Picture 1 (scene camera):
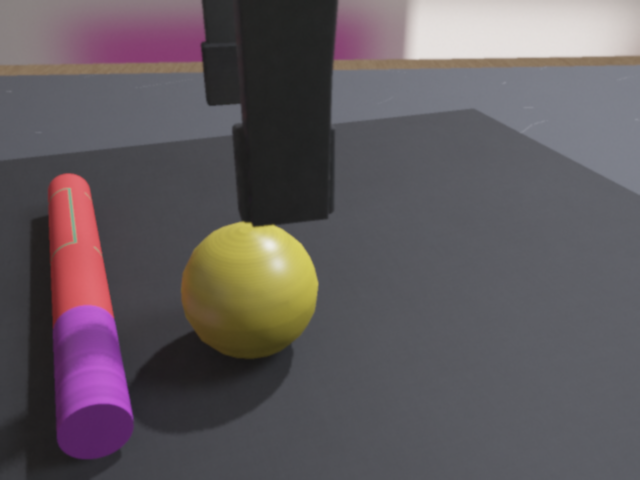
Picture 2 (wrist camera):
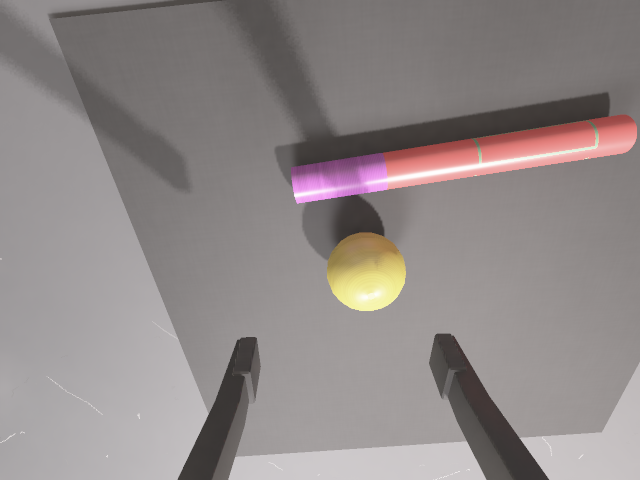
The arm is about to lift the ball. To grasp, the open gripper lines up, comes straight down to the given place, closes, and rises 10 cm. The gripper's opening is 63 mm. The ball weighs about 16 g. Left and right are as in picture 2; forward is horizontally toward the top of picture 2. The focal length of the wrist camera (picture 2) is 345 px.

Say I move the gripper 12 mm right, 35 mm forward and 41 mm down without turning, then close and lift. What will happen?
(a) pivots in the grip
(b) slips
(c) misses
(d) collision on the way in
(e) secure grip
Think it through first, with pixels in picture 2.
Open fingertips: (294, 216) and (444, 214)
Their height above the table: 24 mm
Way in: clear.
Between the pads: nothing. They close 8 mm to the side of it.
Answer: c

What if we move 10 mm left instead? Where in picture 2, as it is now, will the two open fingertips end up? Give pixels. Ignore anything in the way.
(230, 352) and (403, 349)

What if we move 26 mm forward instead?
(252, 295) and (444, 292)

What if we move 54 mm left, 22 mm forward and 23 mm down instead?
(122, 268) and (284, 265)

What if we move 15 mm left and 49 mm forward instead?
(194, 234) and (409, 231)
